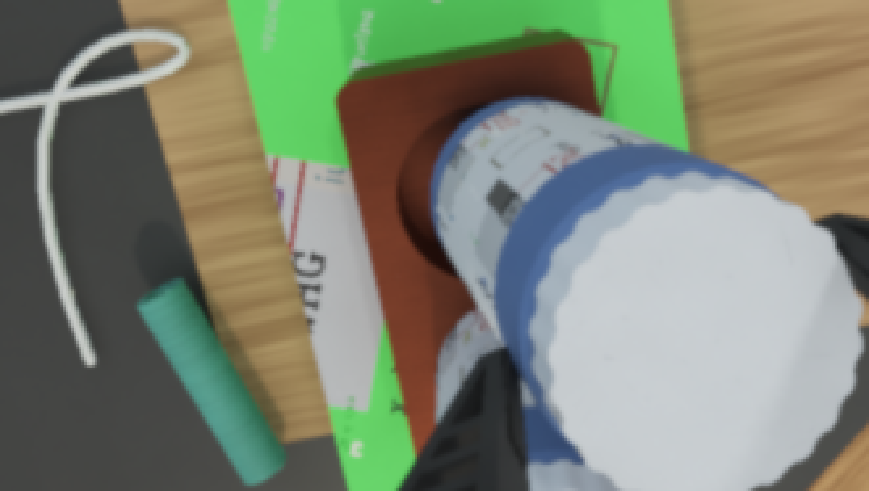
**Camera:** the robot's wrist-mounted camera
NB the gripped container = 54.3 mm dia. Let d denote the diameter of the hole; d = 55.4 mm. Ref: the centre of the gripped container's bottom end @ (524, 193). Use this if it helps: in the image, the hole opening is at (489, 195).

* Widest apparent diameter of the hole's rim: 186 px
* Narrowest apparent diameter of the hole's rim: 178 px
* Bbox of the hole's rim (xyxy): [396, 103, 582, 283]
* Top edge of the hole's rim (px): (490, 103)
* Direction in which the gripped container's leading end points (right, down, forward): [-0.18, -0.17, 0.97]
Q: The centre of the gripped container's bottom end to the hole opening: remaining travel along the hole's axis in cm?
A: Can't tell exactly from this far: roughly 0.40 to 3.30 cm. A closer look would settle it.
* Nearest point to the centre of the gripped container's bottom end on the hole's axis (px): (491, 209)
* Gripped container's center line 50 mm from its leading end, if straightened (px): (540, 248)
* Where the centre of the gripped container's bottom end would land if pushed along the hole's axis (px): (521, 180)
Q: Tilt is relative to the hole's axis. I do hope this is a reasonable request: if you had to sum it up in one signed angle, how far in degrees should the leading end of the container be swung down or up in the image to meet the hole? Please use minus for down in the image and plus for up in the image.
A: +4°
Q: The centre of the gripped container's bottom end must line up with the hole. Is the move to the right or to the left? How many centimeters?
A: Left, 0.93 cm
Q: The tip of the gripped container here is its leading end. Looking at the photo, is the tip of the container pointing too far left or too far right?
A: It's pointing too far left.
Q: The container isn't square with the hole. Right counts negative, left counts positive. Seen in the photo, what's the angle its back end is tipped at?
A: -9°
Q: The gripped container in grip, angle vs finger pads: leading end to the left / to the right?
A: Left
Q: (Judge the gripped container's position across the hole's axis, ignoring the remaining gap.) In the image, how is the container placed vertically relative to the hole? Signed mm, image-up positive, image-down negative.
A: +4.6 mm
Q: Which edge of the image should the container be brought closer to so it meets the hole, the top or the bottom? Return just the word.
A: bottom
